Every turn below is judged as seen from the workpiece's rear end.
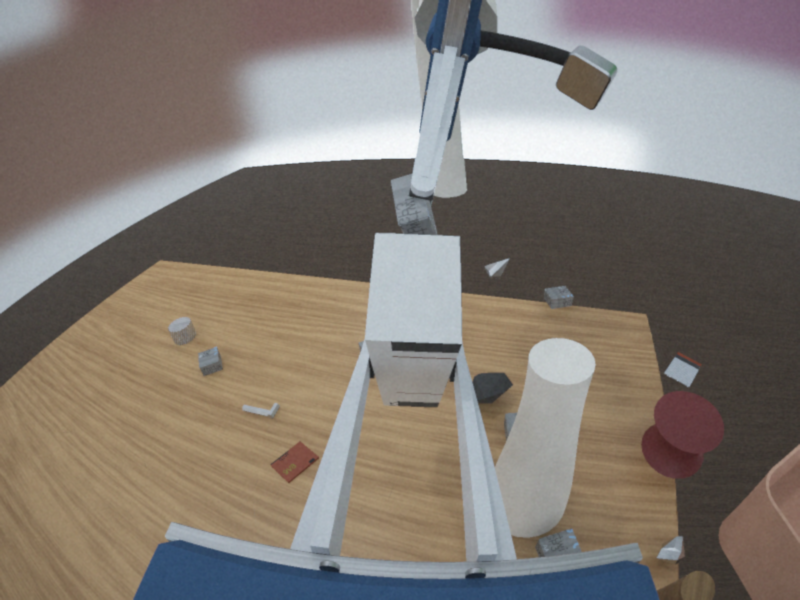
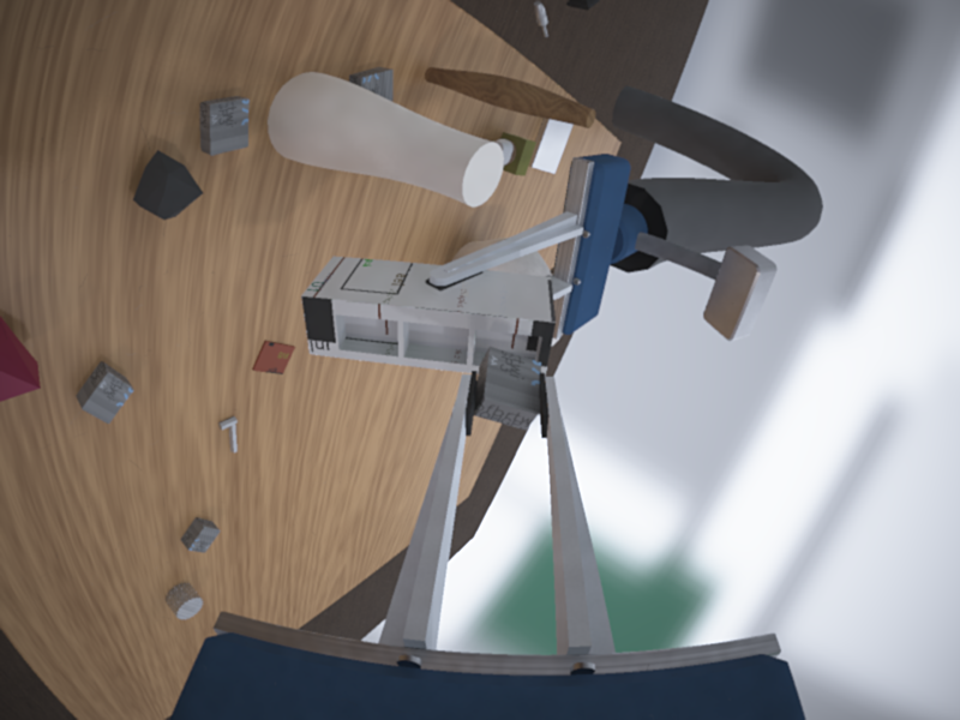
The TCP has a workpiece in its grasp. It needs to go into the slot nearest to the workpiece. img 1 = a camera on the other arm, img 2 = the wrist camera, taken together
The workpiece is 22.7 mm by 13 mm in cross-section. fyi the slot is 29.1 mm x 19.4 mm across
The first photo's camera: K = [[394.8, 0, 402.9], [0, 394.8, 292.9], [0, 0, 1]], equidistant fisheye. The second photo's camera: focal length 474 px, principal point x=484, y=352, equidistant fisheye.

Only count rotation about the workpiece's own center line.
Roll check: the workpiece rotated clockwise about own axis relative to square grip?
yes
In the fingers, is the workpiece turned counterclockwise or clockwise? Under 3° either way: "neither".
clockwise
